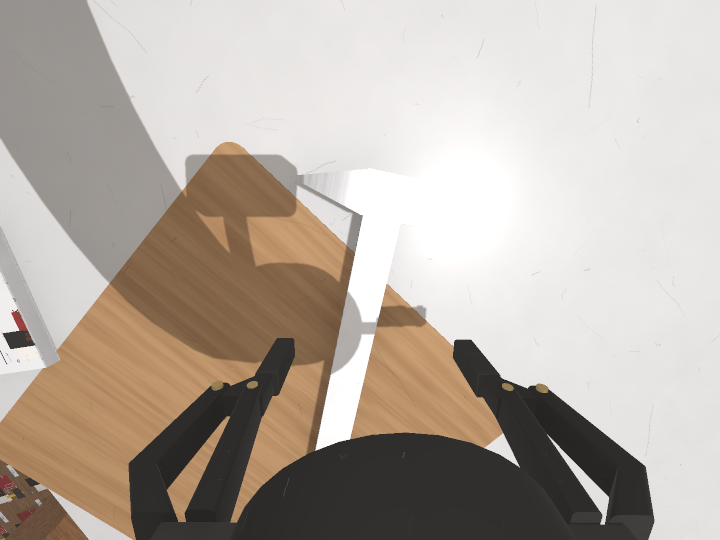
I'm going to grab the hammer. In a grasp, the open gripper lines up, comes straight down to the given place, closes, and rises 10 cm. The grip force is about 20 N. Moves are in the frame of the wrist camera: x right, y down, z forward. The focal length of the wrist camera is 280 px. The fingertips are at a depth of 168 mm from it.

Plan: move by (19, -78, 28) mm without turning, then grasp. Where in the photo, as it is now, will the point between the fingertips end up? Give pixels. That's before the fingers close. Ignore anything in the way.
(398, 225)

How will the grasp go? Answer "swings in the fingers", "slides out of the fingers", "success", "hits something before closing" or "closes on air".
success

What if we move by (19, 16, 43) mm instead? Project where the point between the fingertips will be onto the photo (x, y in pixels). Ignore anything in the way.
(396, 353)

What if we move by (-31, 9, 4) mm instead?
(322, 362)
